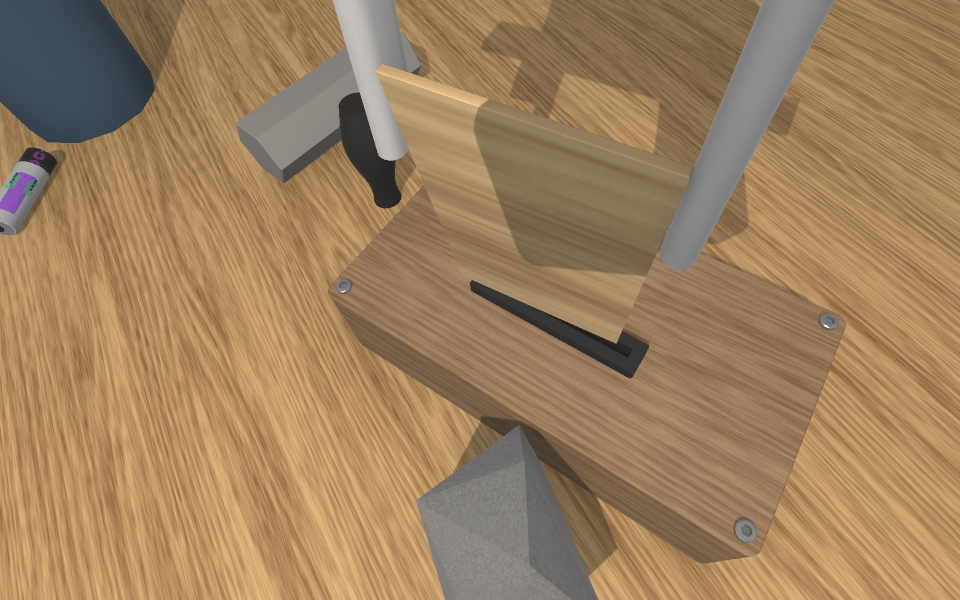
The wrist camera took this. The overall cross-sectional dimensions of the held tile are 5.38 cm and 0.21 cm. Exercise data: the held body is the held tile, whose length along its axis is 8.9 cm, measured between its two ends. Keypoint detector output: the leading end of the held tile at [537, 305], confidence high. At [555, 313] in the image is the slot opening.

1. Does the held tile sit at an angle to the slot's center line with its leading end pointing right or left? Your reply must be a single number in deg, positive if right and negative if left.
2

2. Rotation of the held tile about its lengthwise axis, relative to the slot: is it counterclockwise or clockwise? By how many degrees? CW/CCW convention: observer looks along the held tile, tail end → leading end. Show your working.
Across its leading end, its midline runs from [465, 273] to [616, 340]
Matched to the slot, that would run from [469, 267] to [613, 347]
So it's rolled about 5° counterclockwise
=> counterclockwise, 5 degrees

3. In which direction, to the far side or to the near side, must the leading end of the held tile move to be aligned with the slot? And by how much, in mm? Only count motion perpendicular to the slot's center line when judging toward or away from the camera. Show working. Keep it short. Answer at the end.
Leading end at [537, 305], slot at [555, 313]
Gap along the axis ≈ 10.5 mm
Pushed straight in, it lands at [536, 321]
Its miss has a component of 9.4 px to the near side
Scale that way ≈ 2.61 px/mm
Offset = 9.4 / 2.61 = 3.6 mm
=> far side, 3.6 mm

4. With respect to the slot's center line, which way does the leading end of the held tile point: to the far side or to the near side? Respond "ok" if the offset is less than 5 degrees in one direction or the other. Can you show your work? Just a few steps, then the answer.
If it were straight, the held tile would be seen about 29° from end-on
It's seen about 20° from end-on
Its tail end leans 29 - 20 = 9° to the near side, so its leading end points to the far side
=> far side

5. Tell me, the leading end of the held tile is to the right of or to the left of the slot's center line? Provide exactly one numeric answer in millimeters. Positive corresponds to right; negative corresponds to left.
-5.9

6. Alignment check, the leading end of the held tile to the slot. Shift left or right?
right
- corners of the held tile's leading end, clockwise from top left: [466, 271], [618, 337], [615, 343], [463, 276]
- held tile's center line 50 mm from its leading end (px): [531, 232]
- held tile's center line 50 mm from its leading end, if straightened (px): [544, 200]
